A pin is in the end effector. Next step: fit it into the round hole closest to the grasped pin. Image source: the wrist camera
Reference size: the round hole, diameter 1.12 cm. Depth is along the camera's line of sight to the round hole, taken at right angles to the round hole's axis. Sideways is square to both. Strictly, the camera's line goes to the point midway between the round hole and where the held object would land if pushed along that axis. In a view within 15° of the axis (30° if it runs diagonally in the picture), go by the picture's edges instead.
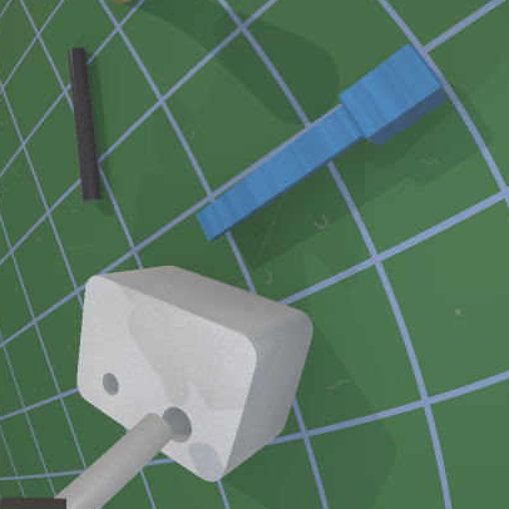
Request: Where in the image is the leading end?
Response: (159, 426)
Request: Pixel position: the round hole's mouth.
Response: (176, 425)
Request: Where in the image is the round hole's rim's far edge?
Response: (164, 430)
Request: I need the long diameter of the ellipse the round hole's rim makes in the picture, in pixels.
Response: 38 px
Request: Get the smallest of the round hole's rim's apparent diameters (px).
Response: 27 px
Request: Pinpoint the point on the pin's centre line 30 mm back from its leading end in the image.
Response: (80, 500)
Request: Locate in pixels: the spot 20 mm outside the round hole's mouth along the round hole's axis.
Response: (128, 449)
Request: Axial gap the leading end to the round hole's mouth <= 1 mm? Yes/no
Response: No
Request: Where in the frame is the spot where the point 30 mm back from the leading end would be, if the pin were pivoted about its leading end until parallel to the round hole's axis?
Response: (73, 466)
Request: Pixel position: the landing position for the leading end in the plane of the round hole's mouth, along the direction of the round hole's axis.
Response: (180, 416)
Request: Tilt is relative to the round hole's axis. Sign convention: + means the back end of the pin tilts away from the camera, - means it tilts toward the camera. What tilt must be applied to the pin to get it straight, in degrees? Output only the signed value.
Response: -14
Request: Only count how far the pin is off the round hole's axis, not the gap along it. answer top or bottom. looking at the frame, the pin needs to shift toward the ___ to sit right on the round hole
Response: bottom
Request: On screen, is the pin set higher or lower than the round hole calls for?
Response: higher
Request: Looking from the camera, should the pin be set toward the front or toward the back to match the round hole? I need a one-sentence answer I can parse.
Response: It should be set toward the back.
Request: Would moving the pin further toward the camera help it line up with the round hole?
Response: No
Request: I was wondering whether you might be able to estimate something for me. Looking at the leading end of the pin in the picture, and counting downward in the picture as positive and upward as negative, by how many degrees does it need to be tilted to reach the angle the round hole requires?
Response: +16°
